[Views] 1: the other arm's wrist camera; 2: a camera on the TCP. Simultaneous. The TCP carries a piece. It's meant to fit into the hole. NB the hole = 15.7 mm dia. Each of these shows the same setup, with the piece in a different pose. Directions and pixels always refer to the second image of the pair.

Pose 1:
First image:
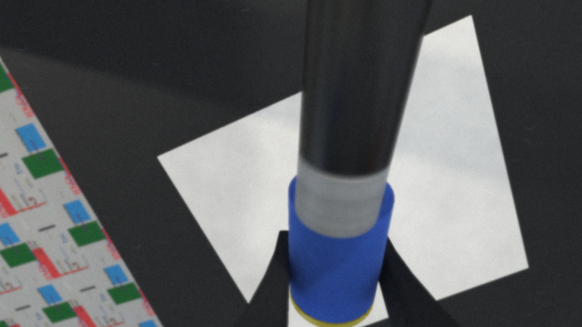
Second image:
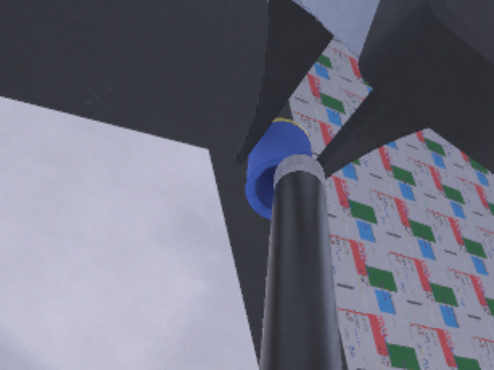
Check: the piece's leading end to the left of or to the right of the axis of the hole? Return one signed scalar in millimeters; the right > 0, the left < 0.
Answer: 6.0
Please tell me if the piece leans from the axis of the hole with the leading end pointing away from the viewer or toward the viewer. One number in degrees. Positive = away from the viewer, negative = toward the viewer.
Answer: 3
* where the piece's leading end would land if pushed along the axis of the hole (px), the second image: [299, 175]
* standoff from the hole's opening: 0.9 mm

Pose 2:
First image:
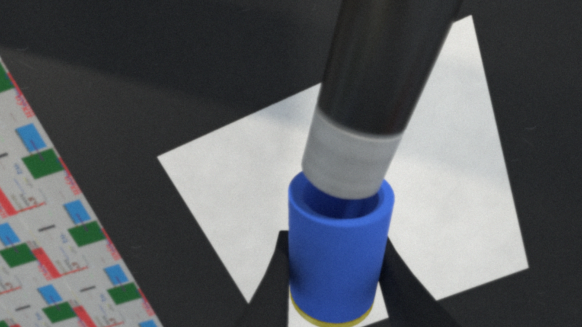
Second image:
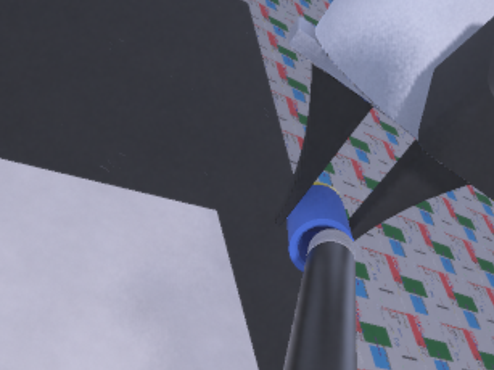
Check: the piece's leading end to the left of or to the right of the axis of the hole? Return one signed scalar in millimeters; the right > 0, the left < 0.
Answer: 3.1
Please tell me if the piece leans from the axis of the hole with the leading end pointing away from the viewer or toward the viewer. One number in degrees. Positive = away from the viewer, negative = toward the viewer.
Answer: 10
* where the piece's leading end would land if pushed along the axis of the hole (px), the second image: [330, 241]
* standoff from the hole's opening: 6.2 mm

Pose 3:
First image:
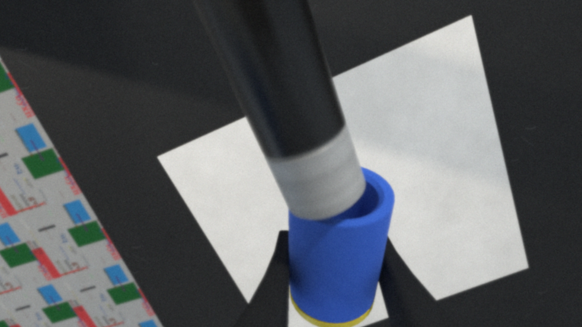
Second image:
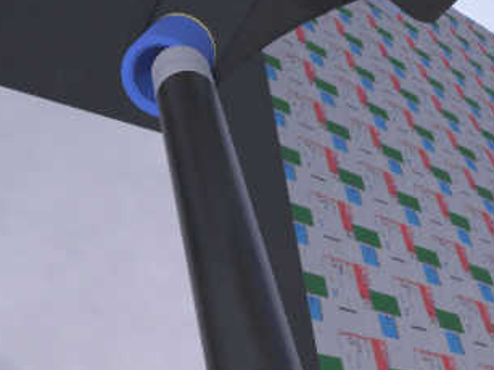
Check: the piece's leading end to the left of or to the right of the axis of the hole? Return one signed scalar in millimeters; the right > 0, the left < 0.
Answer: 5.6
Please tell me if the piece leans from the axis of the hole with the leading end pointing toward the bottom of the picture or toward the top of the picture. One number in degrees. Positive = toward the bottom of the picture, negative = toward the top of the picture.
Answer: -15
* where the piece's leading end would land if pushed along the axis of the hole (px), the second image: [181, 68]
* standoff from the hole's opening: 2.5 mm

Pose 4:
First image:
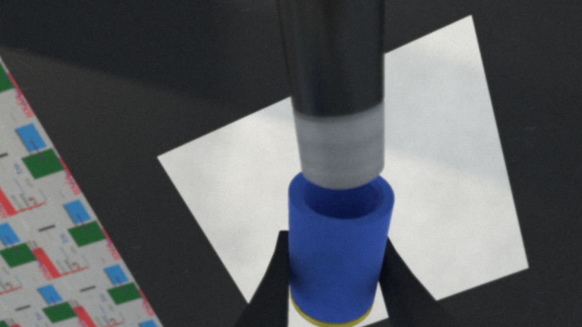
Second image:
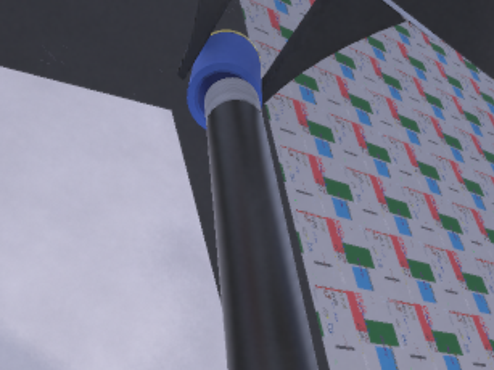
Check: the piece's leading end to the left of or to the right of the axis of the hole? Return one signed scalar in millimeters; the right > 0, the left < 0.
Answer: 2.0
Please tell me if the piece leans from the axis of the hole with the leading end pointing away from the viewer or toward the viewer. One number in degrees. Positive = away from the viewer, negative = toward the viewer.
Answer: -6
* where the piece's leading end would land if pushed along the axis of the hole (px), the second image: [232, 92]
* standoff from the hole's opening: 7.4 mm

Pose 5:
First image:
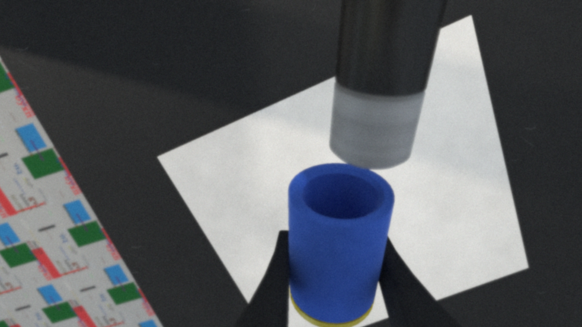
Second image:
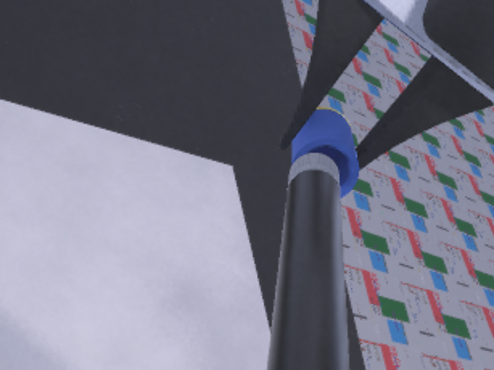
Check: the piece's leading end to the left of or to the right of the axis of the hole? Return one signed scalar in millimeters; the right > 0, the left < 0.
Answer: -3.5
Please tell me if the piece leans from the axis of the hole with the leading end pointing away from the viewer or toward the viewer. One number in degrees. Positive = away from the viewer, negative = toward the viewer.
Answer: 0
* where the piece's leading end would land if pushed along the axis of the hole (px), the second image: [313, 163]
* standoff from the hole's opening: 9.3 mm
